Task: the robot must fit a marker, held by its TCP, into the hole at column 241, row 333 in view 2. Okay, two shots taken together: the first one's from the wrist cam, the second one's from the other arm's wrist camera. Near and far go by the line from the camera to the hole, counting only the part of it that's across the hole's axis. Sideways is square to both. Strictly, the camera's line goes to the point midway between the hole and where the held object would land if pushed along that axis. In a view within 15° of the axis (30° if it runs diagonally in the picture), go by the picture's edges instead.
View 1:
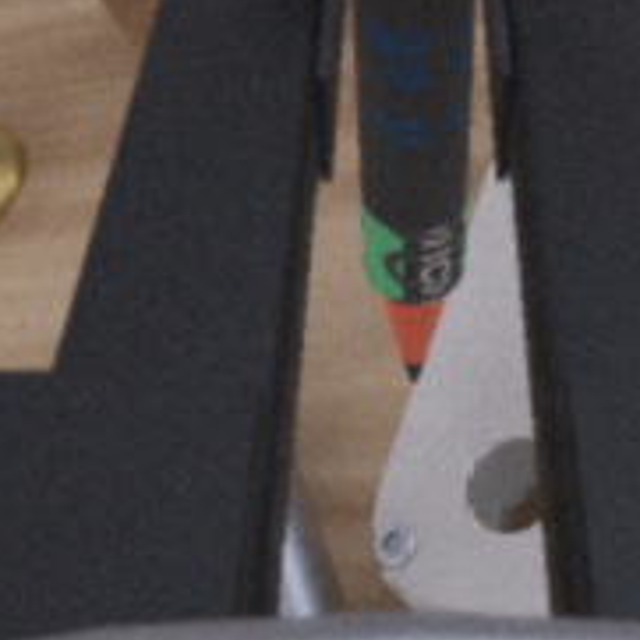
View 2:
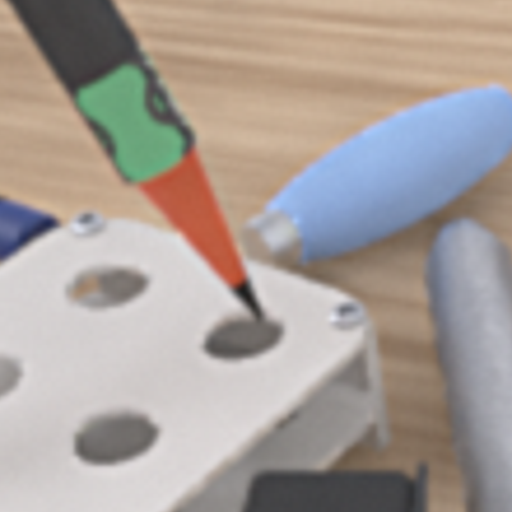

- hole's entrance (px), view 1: (511, 481)
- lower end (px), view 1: (414, 379)
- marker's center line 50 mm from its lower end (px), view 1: (414, 148)
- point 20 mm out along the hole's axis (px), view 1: (455, 411)
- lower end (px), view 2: (260, 317)
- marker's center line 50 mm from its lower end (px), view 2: (73, 20)
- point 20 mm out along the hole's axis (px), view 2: (219, 224)
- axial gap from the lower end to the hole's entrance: 11.3 mm
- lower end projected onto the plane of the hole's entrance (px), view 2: (272, 378)
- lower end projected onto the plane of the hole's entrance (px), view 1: (445, 417)
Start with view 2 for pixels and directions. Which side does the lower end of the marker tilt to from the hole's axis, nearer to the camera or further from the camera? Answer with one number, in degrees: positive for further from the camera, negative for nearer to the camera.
-10
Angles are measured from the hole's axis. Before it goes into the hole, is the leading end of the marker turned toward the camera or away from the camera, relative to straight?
toward
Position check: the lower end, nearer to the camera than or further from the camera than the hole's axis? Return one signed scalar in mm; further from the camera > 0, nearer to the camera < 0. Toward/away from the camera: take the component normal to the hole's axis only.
-13.4
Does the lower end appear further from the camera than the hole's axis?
no
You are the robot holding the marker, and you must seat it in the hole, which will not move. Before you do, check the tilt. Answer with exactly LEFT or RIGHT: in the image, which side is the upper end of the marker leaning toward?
LEFT
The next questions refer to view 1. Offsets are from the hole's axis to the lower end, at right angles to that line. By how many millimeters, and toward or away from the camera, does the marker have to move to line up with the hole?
13.7 mm toward the camera.
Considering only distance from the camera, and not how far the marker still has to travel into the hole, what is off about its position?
It is too far from the camera
